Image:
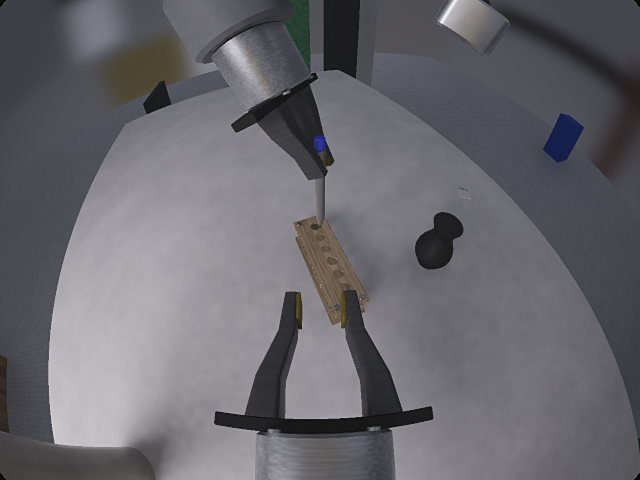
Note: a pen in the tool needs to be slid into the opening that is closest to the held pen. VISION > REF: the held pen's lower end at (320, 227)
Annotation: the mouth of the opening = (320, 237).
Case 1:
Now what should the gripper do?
It's lined up and straight, so slide it straight in.
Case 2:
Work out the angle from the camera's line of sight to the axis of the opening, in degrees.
37.5 degrees
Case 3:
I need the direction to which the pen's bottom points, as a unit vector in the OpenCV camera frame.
[0.01, 0.60, 0.80]
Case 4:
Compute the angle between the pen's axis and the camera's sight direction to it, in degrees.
39.9 degrees
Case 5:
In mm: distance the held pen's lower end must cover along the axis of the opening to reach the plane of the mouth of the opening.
15 mm
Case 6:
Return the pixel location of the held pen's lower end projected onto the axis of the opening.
(320, 227)
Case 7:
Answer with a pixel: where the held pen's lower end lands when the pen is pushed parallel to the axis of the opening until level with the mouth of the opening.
(320, 237)
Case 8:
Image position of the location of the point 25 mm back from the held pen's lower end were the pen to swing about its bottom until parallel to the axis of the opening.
(320, 208)
